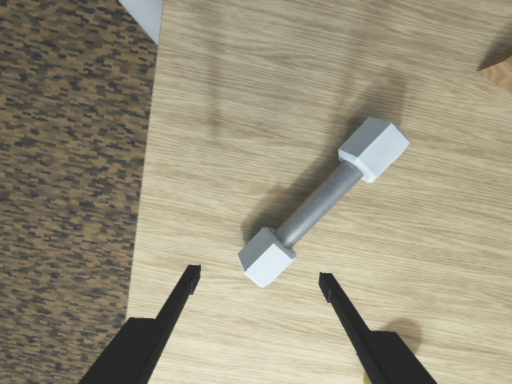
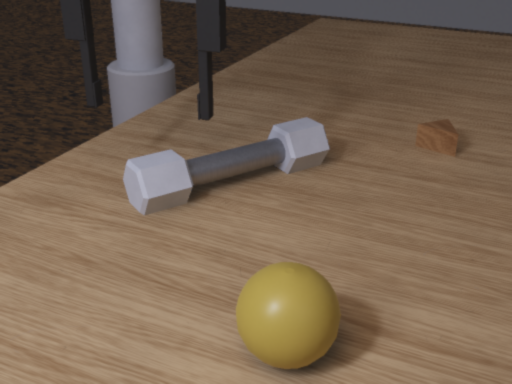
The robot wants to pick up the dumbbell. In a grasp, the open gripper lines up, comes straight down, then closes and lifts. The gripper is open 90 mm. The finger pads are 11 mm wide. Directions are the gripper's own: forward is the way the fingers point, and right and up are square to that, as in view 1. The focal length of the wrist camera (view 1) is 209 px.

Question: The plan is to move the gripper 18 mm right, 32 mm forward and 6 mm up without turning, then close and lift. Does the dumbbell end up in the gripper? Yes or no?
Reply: No
